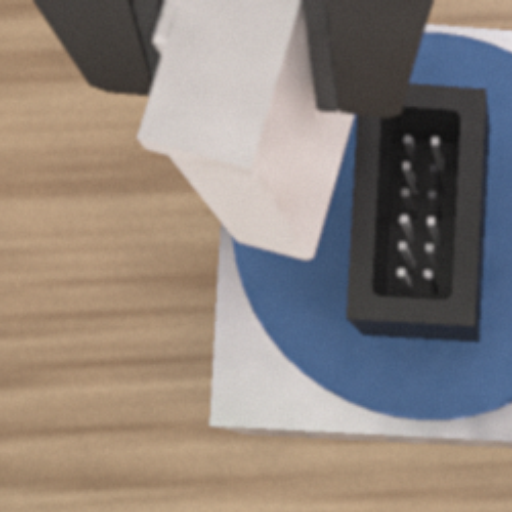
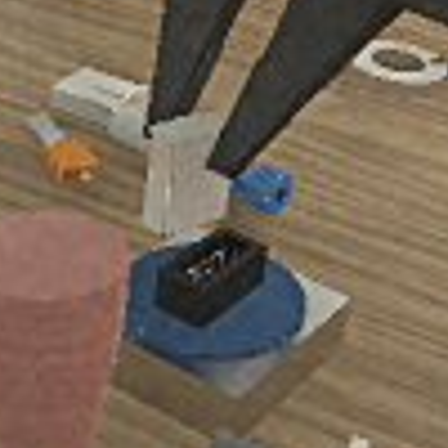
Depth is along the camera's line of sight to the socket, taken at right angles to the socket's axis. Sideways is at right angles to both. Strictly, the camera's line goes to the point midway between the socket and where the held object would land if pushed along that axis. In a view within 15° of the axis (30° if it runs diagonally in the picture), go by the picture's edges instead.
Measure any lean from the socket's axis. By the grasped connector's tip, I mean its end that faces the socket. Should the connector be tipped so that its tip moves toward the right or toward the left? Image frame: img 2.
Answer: Its tip should move toward the right.

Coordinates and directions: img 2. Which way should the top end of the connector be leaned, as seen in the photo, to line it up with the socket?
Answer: Left

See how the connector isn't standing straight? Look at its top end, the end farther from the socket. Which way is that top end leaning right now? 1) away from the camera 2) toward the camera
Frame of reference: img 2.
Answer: 1

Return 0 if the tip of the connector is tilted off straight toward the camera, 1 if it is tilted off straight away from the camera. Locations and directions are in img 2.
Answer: 0

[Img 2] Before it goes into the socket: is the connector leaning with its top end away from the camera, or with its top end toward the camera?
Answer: away

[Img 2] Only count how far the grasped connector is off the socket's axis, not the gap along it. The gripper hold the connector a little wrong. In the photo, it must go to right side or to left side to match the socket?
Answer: Right side

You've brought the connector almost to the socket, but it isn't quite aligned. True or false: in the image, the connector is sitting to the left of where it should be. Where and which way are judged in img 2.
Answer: True

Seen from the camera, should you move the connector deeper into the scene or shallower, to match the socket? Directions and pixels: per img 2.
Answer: Shallower

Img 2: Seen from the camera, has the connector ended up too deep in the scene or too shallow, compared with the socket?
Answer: Too deep

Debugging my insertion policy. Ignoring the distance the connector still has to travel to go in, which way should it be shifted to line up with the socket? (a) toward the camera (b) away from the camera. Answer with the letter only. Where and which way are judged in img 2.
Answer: a

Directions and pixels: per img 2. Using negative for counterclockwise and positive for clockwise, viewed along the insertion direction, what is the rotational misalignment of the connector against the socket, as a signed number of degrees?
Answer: +11°

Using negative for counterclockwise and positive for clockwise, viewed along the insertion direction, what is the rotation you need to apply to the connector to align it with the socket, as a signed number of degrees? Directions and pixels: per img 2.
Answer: -11°

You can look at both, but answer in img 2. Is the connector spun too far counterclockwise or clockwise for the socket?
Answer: Clockwise

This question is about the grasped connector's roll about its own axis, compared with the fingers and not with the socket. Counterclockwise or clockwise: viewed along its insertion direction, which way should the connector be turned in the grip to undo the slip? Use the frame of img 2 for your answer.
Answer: It should be turned counterclockwise in the grip.

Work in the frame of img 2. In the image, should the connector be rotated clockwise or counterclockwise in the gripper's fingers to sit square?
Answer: counterclockwise

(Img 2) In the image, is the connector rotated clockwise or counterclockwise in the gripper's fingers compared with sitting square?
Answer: clockwise
